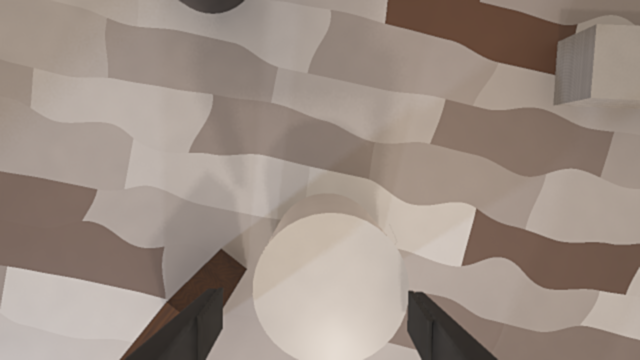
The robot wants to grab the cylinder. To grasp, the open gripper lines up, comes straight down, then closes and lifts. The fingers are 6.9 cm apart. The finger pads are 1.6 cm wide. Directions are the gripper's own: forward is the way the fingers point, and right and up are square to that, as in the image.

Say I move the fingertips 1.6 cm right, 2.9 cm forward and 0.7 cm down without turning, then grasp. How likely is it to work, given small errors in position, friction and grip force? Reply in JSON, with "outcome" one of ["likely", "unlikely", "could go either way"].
{"outcome": "unlikely"}

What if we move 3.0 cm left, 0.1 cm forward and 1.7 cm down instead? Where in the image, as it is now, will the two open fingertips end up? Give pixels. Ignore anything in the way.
[146, 349] and [327, 352]

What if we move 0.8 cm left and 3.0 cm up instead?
[200, 227] and [387, 230]

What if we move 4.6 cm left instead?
[101, 305] and [285, 308]

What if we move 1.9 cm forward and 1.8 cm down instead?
[233, 332] and [396, 335]

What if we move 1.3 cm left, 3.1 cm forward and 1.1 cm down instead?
[210, 305] and [363, 308]

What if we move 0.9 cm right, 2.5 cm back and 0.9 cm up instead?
[233, 312] and [454, 315]
